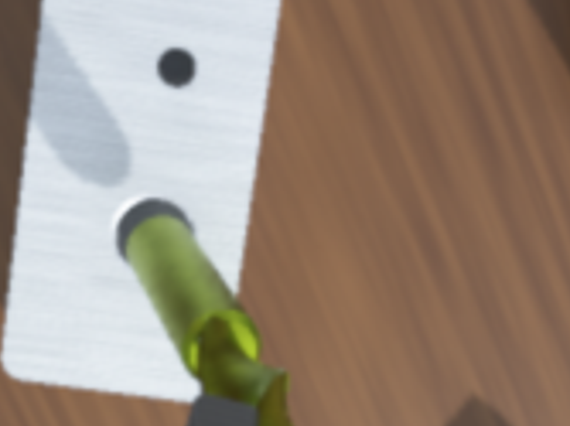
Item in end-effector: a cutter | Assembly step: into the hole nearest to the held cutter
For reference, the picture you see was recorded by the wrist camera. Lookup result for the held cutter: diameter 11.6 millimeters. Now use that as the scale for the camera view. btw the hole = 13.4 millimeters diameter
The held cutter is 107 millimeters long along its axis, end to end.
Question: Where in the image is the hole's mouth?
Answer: x=153, y=237
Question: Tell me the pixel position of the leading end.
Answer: x=159, y=247
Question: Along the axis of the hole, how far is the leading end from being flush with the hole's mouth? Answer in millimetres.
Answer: Hard to tell from nearly end-on: probably 0 to 24 mm. A look from the side would help.
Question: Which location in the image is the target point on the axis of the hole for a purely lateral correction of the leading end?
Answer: x=152, y=245
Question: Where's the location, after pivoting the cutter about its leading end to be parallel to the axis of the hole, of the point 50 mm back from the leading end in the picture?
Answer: x=155, y=307
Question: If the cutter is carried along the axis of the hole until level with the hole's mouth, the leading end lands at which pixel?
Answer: x=160, y=240
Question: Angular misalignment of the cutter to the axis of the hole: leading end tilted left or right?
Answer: left
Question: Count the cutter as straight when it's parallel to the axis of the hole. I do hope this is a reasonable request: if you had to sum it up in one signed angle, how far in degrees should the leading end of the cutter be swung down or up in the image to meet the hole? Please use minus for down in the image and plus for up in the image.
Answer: -8°
